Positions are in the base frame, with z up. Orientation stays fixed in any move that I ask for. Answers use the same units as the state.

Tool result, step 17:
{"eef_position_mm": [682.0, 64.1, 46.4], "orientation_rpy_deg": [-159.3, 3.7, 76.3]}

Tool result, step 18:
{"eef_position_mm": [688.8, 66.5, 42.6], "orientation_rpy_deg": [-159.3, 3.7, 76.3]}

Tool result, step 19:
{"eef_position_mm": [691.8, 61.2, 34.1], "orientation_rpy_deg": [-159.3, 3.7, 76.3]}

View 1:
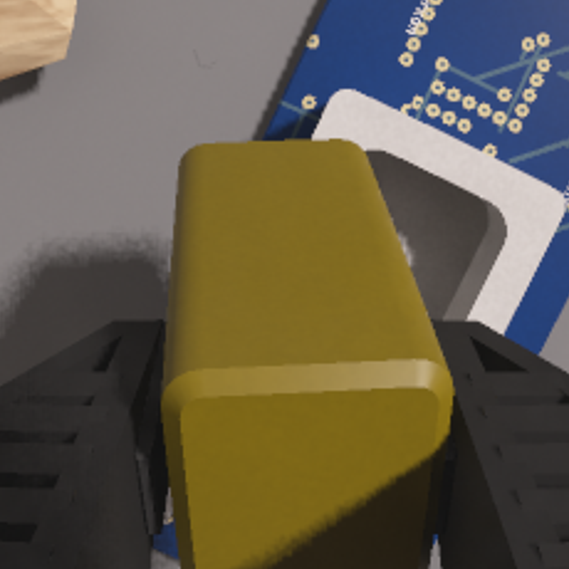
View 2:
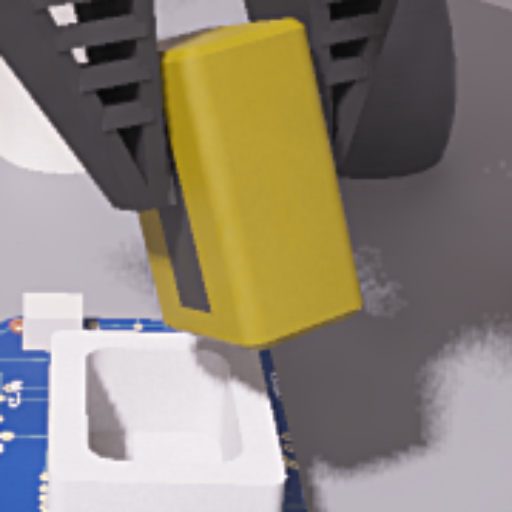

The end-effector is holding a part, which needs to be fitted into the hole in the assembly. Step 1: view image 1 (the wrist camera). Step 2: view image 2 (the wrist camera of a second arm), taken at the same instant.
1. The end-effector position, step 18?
[688.8, 66.5, 42.6]
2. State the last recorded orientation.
[-159.3, 3.7, 76.3]
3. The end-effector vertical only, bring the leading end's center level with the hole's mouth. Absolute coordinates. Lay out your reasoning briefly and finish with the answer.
Now at [691.8, 61.2, 34.1]
Move by [0.0, 0.0, -14.1]
x: 691.8 + 0.0 = 691.8
y: 61.2 + 0.0 = 61.2
z: 34.1 - 14.1 = 20.0
So: [691.8, 61.2, 20.0]
